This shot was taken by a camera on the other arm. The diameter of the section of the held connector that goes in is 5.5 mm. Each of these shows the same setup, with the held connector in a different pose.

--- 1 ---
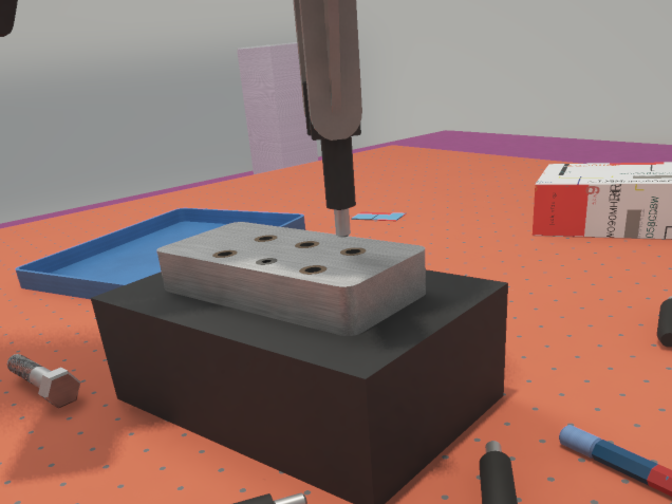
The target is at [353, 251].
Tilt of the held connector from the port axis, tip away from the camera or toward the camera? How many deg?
0 degrees

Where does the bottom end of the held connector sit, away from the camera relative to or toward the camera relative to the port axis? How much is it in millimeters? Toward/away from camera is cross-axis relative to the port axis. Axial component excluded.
Toward, 1.4 mm

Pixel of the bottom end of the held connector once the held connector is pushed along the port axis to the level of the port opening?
[344, 253]

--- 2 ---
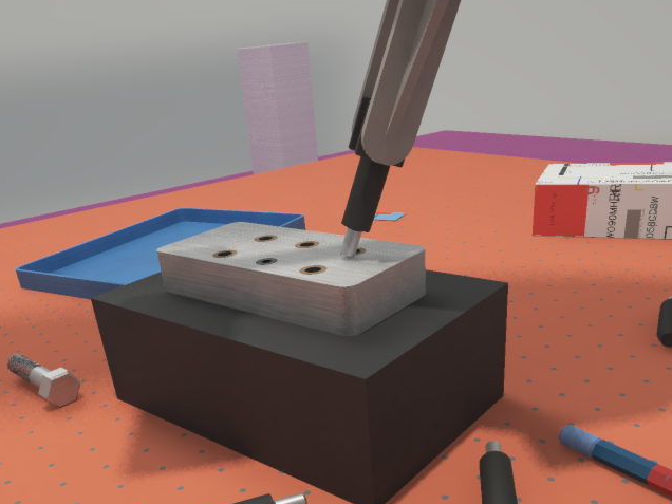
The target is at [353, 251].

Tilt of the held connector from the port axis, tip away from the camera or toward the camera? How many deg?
Toward, 2 degrees

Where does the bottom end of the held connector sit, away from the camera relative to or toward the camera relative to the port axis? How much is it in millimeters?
Toward, 7.8 mm

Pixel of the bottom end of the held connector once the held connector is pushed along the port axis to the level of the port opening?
[346, 258]

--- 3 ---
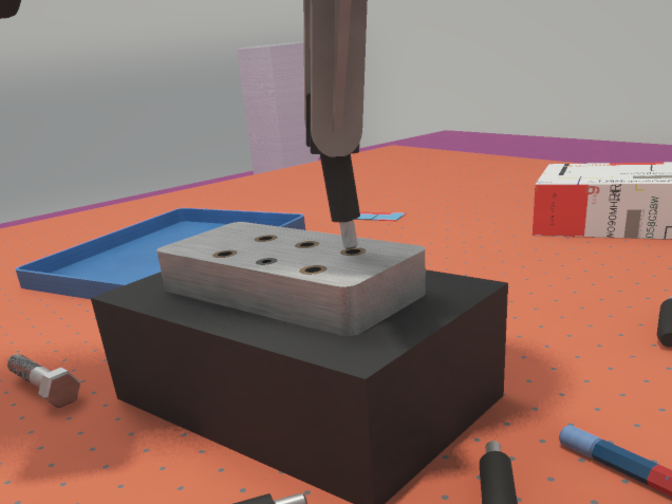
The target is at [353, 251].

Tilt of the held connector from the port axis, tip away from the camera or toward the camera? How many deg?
Toward, 2 degrees

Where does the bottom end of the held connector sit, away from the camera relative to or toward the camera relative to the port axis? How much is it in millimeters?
Toward, 1.3 mm

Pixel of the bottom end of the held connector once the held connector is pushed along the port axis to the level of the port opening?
[351, 252]

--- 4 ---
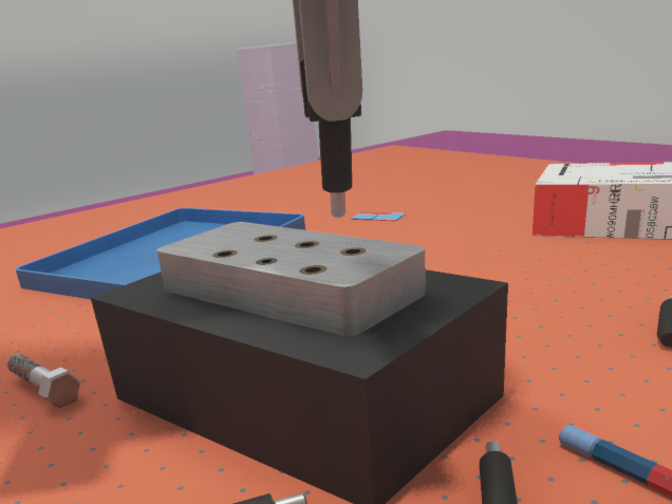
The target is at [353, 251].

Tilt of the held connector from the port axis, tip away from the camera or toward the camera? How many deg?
Away, 12 degrees

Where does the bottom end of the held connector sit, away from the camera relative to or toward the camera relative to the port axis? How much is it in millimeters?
Toward, 0.9 mm

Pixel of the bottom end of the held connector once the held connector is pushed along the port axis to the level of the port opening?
[341, 253]

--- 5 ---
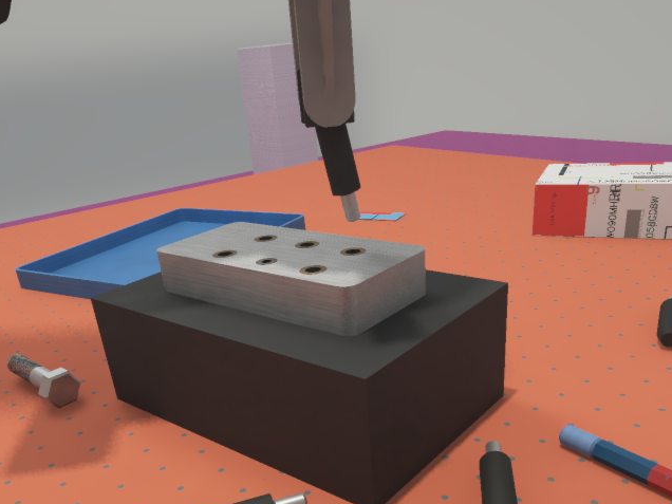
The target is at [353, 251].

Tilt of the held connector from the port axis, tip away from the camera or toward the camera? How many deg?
Away, 1 degree

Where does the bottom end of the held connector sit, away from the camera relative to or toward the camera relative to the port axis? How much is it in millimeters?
Away, 2.6 mm

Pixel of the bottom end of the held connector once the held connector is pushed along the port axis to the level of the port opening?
[355, 249]
